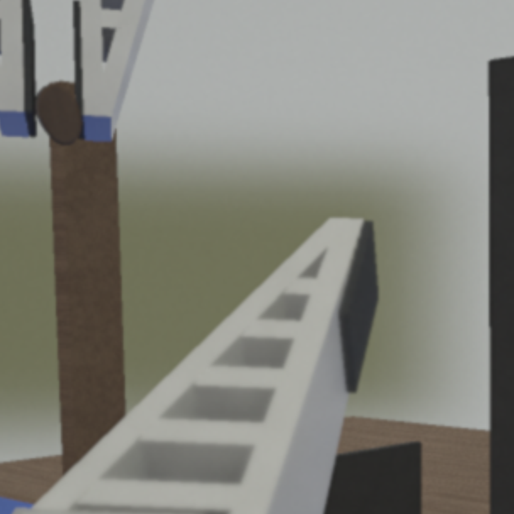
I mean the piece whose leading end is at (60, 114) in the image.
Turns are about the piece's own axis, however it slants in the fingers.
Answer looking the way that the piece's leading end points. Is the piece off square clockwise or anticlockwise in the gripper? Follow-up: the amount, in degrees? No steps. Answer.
11 deg clockwise
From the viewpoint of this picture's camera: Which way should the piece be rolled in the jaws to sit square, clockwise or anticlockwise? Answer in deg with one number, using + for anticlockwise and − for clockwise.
-11
